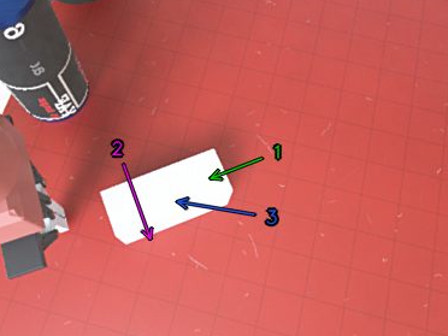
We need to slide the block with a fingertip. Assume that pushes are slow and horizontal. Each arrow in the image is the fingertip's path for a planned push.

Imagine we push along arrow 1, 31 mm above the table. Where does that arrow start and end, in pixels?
From (262, 158) to (210, 178)

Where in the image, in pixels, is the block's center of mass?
(168, 198)

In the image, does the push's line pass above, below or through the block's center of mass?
Through it

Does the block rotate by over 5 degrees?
No.
